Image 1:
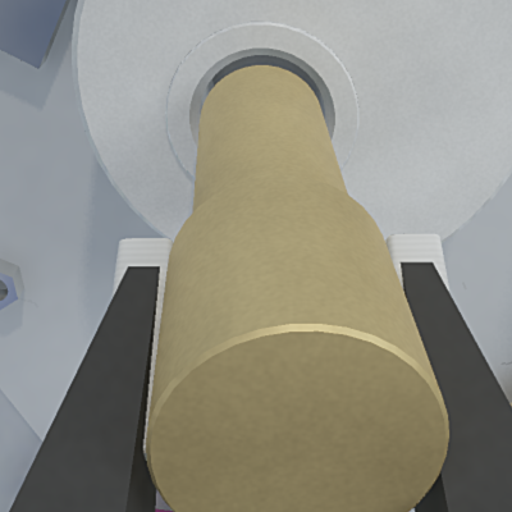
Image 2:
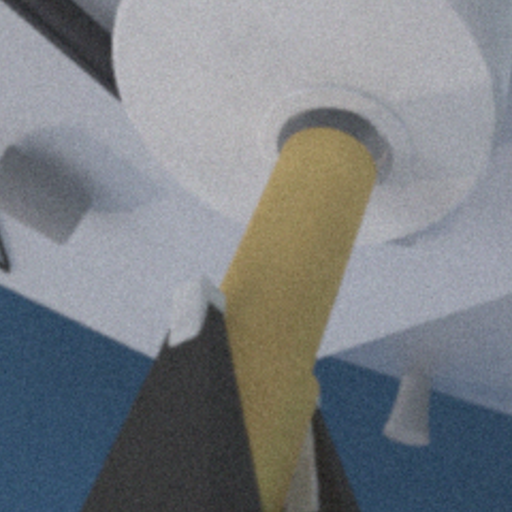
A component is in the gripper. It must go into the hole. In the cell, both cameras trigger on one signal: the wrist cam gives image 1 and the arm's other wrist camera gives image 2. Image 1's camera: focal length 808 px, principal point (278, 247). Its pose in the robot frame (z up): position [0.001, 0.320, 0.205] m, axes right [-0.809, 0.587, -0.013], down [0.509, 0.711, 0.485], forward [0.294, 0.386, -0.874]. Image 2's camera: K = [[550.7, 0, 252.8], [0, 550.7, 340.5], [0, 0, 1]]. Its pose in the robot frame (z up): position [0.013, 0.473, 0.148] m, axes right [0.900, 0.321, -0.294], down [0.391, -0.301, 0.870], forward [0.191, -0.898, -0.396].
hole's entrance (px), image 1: (262, 120)
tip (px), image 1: (261, 126)
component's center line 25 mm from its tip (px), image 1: (267, 174)
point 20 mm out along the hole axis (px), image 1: (259, 157)
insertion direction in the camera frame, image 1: [0.01, -0.48, 0.87]
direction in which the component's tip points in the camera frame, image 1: [-0.06, -0.48, 0.88]
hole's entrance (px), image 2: (333, 155)
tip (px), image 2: (327, 168)
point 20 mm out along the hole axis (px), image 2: (314, 214)
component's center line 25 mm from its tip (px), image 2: (298, 241)
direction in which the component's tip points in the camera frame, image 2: [0.33, -0.83, 0.44]
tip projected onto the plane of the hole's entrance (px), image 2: (331, 155)
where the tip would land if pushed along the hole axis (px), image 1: (262, 118)
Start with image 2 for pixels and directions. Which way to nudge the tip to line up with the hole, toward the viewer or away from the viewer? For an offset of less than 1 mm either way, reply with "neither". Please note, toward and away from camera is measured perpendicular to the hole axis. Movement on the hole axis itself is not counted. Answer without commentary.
neither
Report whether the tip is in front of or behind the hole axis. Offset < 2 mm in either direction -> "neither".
neither
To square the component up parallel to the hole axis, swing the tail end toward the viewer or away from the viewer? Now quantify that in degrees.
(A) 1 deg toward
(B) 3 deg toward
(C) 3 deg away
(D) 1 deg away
C
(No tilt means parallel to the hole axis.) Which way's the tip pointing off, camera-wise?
Away from the camera.
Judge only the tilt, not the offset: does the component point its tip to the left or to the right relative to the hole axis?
right
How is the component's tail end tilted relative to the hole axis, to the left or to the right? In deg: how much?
3 deg left
